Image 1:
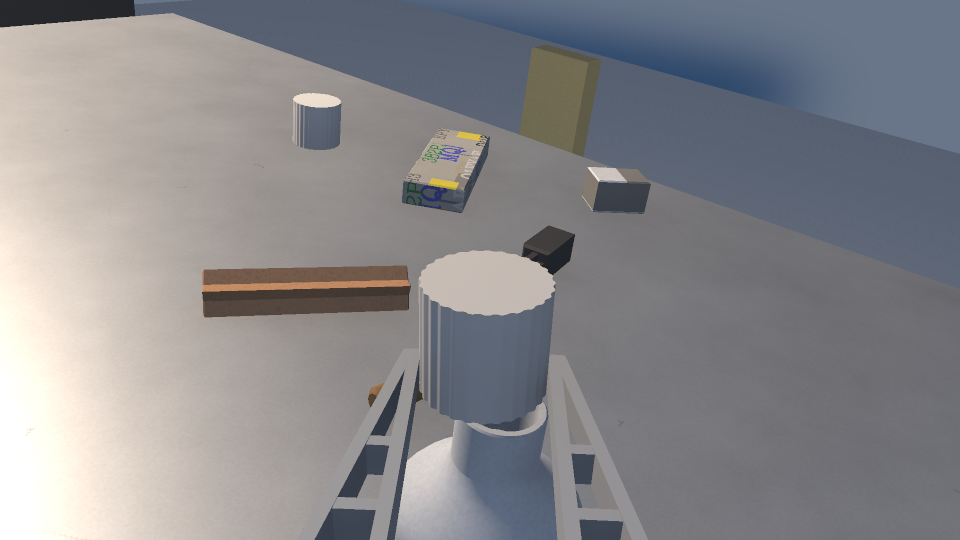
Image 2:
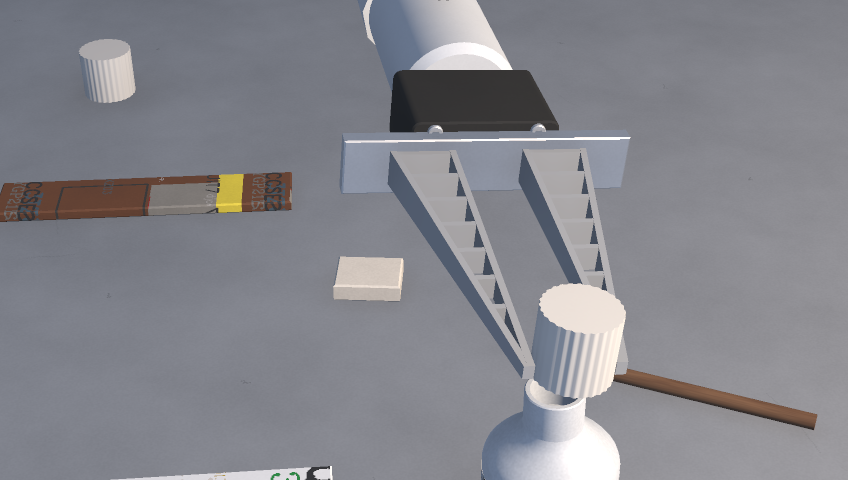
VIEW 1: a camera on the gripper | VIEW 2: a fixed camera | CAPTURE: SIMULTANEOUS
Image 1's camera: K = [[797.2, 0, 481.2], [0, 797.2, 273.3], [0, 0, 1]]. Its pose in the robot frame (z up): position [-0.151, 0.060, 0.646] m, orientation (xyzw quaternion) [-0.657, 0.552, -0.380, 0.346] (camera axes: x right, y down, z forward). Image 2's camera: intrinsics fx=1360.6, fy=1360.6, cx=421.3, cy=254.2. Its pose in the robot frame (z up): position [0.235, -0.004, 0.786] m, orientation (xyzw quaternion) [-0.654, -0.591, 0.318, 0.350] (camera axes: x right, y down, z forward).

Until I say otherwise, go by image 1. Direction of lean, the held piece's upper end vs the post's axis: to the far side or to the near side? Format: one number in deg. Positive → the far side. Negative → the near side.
0.0
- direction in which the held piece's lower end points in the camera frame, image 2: [-0.08, 0.83, 0.54]
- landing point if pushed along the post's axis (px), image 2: (570, 386)
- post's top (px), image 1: (502, 406)
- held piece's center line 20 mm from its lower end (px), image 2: (582, 309)
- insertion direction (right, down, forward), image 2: [0.00, 0.83, 0.55]

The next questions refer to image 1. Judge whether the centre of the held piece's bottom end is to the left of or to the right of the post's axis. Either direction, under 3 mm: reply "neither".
left

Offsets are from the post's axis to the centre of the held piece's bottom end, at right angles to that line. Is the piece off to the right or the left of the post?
It's off to the left.
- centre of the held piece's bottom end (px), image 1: (482, 384)
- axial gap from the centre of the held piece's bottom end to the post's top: 4.9 mm
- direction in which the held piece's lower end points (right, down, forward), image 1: [-0.03, 0.88, 0.47]
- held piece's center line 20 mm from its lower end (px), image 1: (487, 282)
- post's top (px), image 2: (555, 389)
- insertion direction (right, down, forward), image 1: [-0.12, 0.87, 0.47]

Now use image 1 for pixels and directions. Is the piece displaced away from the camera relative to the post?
No

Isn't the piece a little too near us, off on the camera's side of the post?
Yes
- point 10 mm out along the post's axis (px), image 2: (557, 359)
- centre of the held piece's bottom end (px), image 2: (571, 371)
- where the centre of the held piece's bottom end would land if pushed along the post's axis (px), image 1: (479, 406)

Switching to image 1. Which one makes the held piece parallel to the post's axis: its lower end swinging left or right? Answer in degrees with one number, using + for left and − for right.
4.8

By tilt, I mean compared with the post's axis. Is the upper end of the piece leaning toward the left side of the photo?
Yes
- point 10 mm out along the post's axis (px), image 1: (510, 360)
